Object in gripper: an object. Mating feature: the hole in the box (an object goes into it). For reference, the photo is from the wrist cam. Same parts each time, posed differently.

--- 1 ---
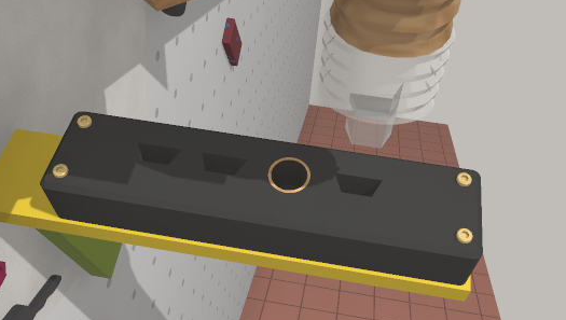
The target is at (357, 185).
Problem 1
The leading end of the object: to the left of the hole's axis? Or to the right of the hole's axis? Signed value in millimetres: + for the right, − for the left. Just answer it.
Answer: 0.0

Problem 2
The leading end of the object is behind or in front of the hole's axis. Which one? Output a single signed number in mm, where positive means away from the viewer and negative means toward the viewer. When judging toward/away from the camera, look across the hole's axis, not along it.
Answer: 0.0

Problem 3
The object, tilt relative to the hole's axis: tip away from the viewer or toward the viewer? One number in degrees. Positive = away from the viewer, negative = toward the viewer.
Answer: 0

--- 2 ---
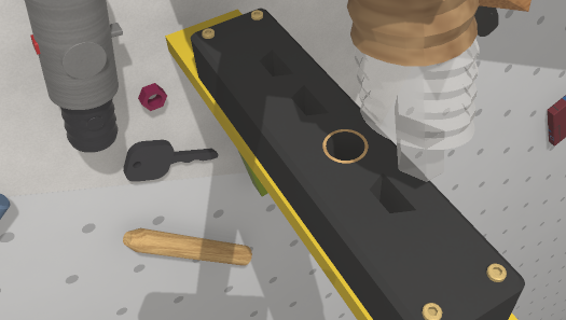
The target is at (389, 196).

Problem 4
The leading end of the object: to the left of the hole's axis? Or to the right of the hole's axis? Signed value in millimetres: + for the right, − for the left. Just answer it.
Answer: 5.9

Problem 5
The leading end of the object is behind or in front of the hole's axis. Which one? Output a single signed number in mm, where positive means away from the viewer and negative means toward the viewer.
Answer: 3.6

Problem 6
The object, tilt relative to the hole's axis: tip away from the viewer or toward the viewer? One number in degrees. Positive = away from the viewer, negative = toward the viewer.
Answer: -2

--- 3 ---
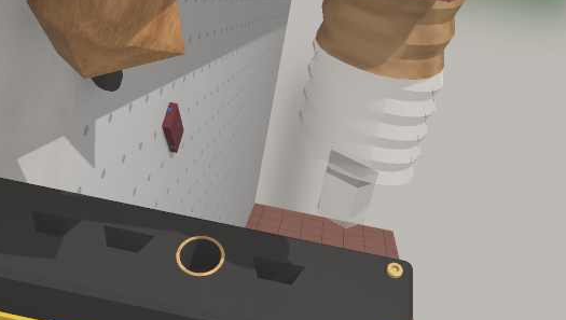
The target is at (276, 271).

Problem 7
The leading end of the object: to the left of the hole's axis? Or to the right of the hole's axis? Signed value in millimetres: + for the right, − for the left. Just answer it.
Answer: 11.2

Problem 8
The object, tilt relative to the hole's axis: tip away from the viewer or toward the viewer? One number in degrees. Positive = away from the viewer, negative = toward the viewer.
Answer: -11

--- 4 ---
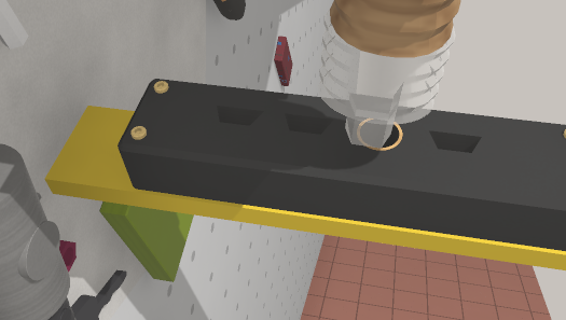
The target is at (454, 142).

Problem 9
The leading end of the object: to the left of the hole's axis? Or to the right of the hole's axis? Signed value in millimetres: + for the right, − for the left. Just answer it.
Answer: -22.8

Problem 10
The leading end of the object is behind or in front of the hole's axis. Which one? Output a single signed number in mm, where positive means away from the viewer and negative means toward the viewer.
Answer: -8.4

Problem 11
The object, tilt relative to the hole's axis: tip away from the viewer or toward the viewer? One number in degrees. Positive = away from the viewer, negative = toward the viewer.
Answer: 4

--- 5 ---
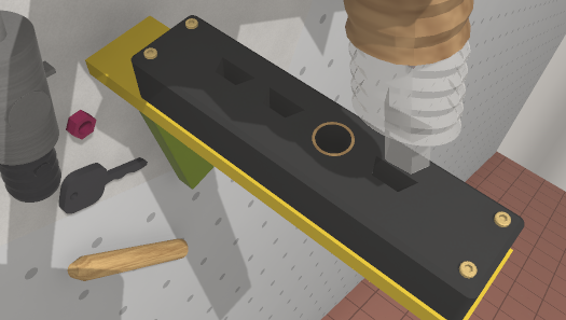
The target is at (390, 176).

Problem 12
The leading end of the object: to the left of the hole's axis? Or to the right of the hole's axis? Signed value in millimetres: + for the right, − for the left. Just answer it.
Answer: 2.2

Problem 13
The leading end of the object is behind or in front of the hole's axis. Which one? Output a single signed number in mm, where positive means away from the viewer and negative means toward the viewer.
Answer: -5.8

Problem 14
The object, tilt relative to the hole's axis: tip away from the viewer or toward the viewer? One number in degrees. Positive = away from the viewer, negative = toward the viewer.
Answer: -3
